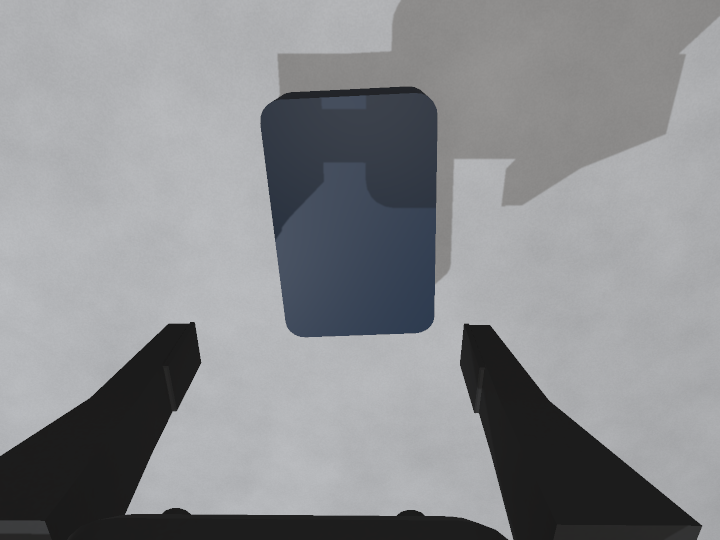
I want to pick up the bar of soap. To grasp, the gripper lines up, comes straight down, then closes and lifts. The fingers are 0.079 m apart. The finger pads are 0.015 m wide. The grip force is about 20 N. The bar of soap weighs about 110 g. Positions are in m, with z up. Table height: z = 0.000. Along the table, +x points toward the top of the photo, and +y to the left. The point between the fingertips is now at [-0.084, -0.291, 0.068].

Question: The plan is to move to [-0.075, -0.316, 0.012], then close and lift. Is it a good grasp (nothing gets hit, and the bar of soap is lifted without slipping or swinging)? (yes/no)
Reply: no
